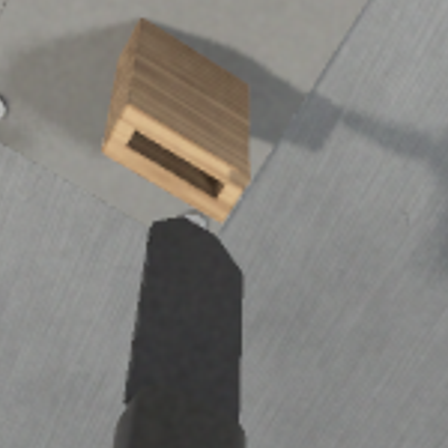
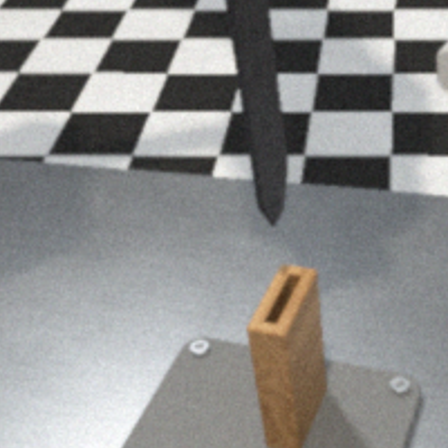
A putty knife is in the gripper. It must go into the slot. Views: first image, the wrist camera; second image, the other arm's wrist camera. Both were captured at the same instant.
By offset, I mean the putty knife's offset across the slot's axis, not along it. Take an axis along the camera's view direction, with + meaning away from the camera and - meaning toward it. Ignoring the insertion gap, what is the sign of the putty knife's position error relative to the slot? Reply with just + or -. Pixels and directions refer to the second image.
+
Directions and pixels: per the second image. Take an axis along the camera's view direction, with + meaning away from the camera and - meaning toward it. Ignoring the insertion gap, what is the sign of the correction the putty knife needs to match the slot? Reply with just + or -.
-
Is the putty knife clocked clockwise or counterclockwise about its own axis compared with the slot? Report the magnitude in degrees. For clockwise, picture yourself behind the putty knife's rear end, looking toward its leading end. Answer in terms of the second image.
0.4 deg counterclockwise
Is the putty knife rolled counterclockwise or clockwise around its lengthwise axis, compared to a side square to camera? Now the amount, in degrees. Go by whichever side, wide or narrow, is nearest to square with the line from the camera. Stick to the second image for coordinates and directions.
24.3 deg clockwise
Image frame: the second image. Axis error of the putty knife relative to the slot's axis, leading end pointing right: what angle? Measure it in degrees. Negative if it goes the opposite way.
1.0
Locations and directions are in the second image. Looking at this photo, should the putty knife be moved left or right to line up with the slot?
It should be moved left.
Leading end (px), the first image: (198, 227)
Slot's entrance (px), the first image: (176, 166)
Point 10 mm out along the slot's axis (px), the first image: (174, 193)
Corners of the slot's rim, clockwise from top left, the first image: (135, 130), (225, 185), (216, 199), (126, 146)
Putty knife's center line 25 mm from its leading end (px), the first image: (191, 308)
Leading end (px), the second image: (277, 218)
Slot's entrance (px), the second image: (283, 297)
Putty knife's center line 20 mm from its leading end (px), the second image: (266, 134)
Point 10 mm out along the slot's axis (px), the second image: (278, 262)
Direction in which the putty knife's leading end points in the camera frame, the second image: [0.02, 0.72, 0.70]
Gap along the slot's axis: 18 mm
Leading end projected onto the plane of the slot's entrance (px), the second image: (285, 285)
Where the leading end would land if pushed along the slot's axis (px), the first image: (201, 175)
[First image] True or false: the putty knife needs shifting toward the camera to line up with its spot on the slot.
True
